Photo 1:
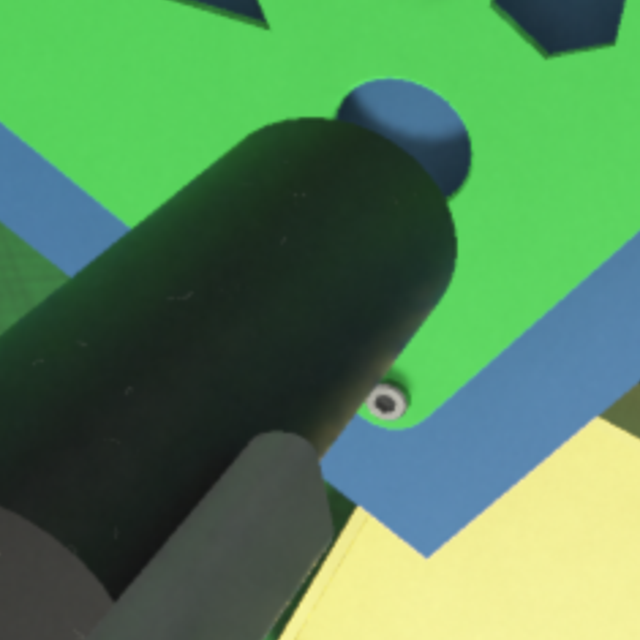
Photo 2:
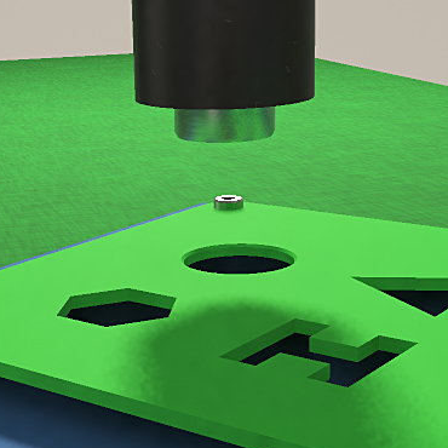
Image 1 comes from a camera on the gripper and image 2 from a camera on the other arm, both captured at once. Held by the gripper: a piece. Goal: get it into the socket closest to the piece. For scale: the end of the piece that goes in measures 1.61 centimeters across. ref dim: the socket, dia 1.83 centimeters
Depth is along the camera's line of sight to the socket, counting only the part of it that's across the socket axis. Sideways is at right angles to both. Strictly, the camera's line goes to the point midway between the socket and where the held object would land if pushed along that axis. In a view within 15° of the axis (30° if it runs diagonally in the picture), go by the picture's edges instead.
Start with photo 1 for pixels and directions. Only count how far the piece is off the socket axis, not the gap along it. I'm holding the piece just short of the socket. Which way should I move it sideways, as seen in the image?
Left.
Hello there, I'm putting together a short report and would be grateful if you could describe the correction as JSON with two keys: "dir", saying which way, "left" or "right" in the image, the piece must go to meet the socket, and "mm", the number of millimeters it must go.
{"dir": "left", "mm": 1.5}
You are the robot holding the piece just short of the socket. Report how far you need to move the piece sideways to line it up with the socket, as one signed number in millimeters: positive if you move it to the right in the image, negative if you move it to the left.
-1.5 mm
